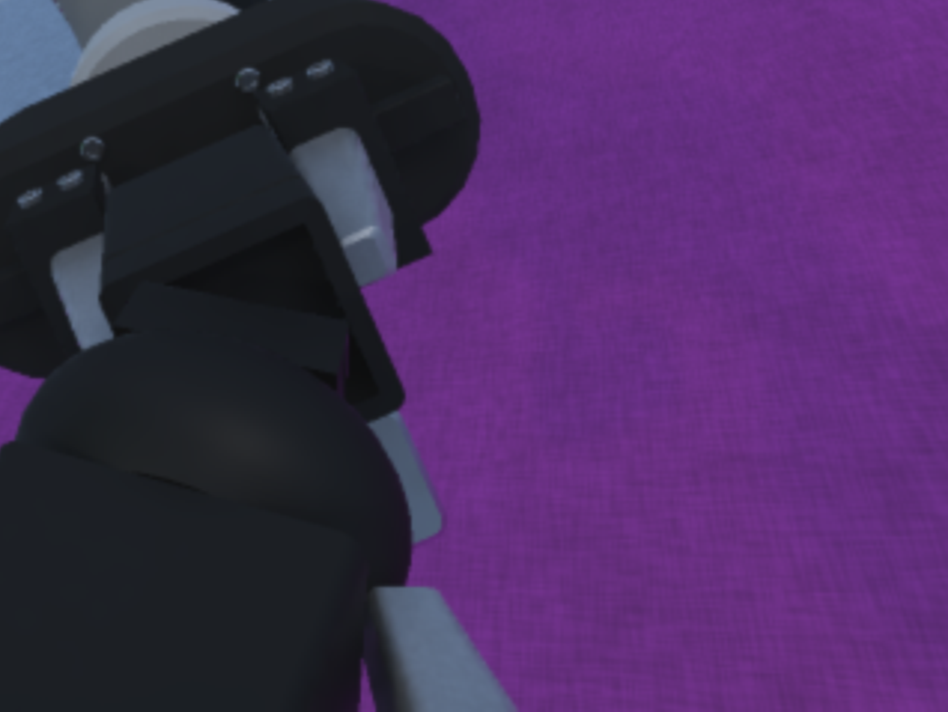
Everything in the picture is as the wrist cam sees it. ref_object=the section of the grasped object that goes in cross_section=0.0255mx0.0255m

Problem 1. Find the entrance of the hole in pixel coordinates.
(253, 348)
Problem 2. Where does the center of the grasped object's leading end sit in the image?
(242, 385)
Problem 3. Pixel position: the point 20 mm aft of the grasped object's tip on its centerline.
(193, 513)
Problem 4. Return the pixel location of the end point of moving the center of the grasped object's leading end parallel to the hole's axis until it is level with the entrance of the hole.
(235, 358)
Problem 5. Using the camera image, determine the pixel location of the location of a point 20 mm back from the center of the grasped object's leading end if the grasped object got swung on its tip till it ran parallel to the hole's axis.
(268, 490)
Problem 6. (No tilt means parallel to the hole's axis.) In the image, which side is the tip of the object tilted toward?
Right
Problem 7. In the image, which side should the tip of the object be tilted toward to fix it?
Left
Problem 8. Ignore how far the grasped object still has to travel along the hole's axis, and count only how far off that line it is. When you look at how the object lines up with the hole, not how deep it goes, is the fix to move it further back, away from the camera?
No
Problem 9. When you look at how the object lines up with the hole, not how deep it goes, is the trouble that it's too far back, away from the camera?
Yes
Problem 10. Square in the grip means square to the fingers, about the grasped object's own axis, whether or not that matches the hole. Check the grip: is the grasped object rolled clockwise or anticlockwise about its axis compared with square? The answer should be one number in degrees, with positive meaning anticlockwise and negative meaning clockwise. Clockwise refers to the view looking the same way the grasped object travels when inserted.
3.4
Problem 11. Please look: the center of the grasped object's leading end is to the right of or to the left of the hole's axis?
Left
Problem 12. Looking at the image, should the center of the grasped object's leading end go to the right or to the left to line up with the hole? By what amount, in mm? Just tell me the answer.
2.7 mm right
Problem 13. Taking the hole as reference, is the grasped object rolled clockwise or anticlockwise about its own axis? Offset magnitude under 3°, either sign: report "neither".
Clockwise
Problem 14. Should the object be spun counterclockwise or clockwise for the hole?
Counterclockwise
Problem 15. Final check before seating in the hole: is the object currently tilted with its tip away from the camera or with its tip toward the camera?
It is tilted with its tip 4.5° toward the camera.
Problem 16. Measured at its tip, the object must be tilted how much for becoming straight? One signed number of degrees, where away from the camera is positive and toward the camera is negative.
+4.5°
